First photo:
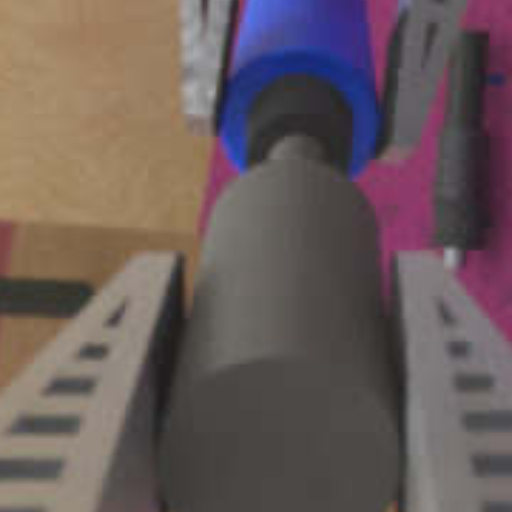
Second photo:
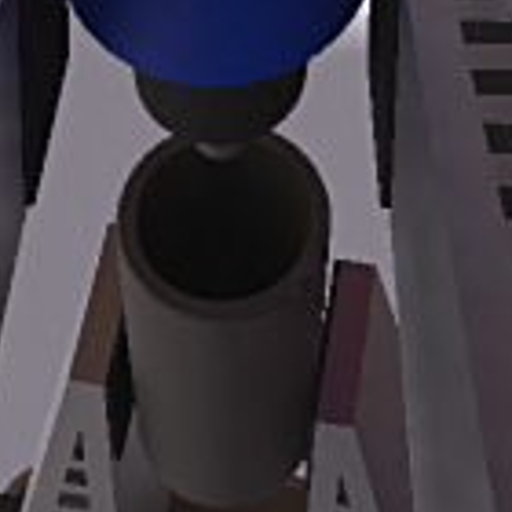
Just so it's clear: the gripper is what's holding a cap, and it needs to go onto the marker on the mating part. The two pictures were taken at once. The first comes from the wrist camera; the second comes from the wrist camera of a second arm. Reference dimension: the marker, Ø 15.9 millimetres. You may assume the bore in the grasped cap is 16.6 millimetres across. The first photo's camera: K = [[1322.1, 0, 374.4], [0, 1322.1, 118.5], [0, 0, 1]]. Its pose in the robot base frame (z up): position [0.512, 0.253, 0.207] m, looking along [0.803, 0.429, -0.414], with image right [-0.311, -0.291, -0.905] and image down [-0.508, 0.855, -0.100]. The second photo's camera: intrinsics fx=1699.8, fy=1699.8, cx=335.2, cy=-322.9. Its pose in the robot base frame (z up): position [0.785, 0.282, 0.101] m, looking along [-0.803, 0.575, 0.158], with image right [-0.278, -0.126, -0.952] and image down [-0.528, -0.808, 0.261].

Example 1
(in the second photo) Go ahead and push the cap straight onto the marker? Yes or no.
Yes. It's lined up and straight, so push it straight on.
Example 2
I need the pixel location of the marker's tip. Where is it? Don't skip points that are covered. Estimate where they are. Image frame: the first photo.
[296, 191]
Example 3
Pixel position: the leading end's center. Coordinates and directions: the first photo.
[293, 238]
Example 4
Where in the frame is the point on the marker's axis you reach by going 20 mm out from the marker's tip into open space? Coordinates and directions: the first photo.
[292, 255]
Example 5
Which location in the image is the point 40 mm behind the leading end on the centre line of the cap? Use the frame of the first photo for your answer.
[282, 417]
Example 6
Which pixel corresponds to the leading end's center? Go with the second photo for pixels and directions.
[223, 216]
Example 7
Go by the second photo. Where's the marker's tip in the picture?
[222, 134]
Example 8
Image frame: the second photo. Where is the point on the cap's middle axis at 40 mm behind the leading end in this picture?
[227, 387]
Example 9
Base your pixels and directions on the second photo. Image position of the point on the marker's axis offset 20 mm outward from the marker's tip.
[224, 240]
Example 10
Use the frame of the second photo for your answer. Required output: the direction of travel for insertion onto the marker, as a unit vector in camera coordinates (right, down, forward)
[0.04, -0.70, -0.71]
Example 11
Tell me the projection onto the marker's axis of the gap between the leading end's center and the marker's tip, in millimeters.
15.1 mm
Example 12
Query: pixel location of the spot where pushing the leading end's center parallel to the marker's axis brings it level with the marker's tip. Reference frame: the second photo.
[222, 134]
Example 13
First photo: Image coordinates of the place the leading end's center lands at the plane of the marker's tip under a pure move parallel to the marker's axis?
[296, 191]
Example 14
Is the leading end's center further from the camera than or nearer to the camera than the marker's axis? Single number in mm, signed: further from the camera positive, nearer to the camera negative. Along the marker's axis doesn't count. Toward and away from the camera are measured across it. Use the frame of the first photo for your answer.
0.0
